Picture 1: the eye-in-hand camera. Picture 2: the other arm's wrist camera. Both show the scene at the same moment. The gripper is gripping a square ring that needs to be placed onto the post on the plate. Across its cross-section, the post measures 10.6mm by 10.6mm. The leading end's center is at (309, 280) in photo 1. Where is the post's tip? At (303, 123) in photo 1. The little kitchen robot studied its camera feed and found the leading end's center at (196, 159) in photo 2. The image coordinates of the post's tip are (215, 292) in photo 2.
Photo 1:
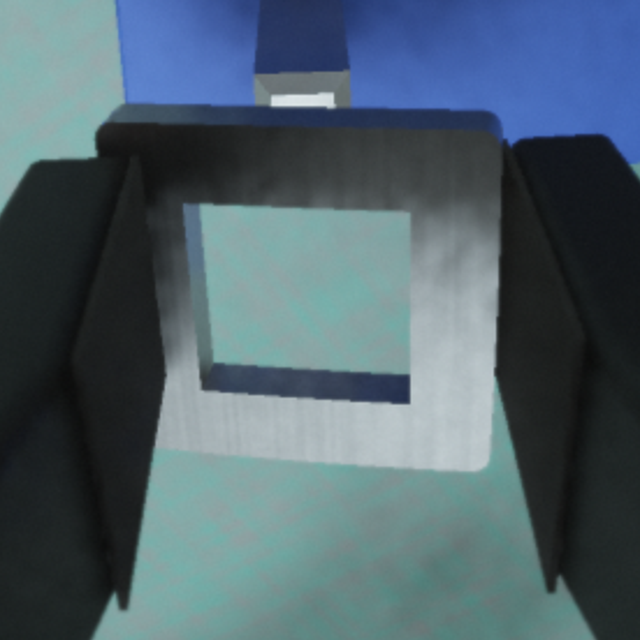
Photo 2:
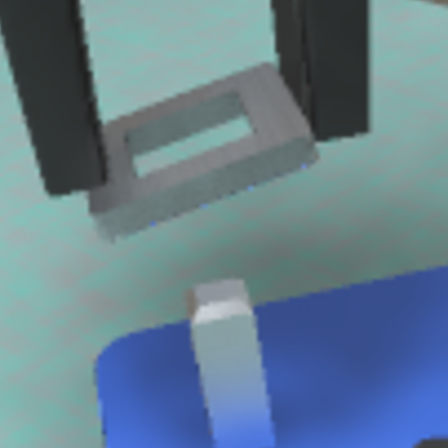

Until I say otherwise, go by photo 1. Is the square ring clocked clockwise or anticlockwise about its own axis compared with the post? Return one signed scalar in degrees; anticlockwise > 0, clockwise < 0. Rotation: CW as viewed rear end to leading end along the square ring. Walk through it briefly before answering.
Across its leading end, its midline runs from (130, 270) to (498, 288)
Matched to the post, that would run from (130, 268) to (498, 290)
So it's rolled about 1° anticlockwise
Answer: +1
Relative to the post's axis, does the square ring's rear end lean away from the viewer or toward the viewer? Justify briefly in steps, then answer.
Leading end at (309, 280)
10 mm back along its center line: (288, 338)
If it were straight, that would be at (310, 342)
The difference has a component of 3.4 px toward the viewer
At about 9.84 px/mm, that's 3.4 / 9.84 = 0.3 mm
Its rear end leans asin(0.3 / 10) = 2° that way, so its leading end points away from the viewer
Answer: Toward
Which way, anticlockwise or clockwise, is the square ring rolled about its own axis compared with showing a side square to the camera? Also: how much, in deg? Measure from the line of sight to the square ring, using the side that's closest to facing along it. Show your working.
Across its leading end, its midline runs from (130, 270) to (498, 288)
Square to the camera, that would run from (133, 217) to (485, 340)
So it's rolled about 19° anticlockwise
Answer: 19 degrees anticlockwise
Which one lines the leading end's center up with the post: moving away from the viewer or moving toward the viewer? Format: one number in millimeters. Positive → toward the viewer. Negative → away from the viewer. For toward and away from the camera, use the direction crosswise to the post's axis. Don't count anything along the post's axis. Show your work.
Photo 1: leading end at (309, 280), post at (303, 123)
Photo 2: leading end at (196, 159), post at (215, 292)
Let g be the gap along the axis, d the offset away from photo 1's camera, and s the offset to the right in photo 1
s ≈ 0.3 mm
In photo 1 it looks 14.3 mm out along the axis: 0.4 g + 0.92 d = 14.3
In photo 2 it looks 20.8 mm out along the axis: 0.86 g - 0.52 d + 0.02 s = 20.8
Solving: g = 26.6 mm, d = 4.0 mm
Answer: +4.0
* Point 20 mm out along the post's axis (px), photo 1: (305, 208)
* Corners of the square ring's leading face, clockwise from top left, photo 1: (111, 101), (503, 108), (491, 440), (148, 417)
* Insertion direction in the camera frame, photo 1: [0.03, -0.37, 0.93]
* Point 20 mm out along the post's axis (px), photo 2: (198, 186)
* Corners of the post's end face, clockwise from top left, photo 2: (193, 286), (232, 278), (239, 298), (198, 307)
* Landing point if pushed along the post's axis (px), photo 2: (220, 303)
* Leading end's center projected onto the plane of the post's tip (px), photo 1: (306, 156)
